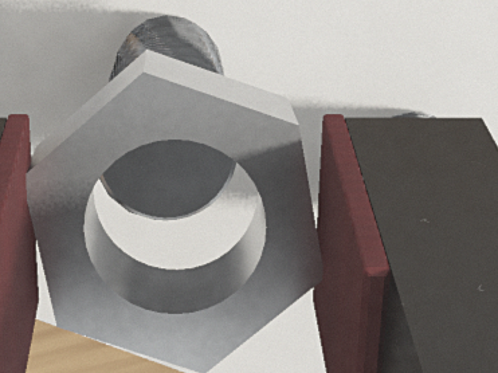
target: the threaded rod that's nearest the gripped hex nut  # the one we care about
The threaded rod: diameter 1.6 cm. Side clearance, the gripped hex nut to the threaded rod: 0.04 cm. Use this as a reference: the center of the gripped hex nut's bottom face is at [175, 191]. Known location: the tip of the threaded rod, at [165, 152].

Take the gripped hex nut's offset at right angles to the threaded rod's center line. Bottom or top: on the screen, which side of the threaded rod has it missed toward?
bottom
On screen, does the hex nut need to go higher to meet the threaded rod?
Yes
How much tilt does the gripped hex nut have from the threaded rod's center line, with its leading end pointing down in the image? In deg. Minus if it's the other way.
0
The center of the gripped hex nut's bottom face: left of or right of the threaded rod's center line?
Right
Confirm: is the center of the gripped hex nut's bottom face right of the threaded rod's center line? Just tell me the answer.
Yes
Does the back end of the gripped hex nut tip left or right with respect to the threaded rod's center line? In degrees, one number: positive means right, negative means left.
0
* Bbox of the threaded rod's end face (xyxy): [98, 85, 233, 217]
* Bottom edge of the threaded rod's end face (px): [166, 217]
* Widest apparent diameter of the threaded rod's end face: 135 px
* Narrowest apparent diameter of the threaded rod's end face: 131 px
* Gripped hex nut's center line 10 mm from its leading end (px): [175, 217]
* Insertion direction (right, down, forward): [0.00, -0.29, 0.96]
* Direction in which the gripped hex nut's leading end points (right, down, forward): [0.00, -0.30, 0.95]
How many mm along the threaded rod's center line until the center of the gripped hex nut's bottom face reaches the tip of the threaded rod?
Unclear when looking along the axis: about 4 to 19 mm. A look from the side would settle it.
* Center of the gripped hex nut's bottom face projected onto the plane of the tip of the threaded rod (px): [175, 174]
